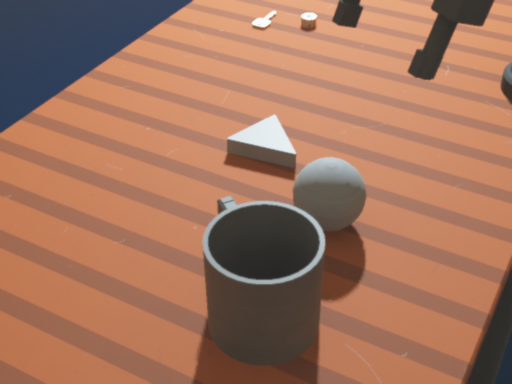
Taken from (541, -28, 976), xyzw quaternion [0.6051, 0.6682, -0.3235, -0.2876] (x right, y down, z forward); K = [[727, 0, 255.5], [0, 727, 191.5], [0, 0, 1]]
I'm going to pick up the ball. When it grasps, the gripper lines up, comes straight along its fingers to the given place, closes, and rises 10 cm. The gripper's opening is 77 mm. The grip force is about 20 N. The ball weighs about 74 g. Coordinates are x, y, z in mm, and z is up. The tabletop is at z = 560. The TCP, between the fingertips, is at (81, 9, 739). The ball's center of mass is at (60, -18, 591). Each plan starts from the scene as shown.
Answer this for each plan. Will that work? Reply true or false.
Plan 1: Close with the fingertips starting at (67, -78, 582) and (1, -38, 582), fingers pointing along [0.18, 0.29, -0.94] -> false
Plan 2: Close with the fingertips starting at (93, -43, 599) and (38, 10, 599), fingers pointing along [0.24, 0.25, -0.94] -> true
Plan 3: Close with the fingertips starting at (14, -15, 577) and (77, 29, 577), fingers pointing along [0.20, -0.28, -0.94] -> false
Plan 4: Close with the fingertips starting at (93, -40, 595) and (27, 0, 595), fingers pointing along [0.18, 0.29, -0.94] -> true
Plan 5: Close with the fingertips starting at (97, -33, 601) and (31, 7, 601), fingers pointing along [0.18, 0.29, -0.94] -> true
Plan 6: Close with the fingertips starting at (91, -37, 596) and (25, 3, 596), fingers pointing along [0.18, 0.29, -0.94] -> true
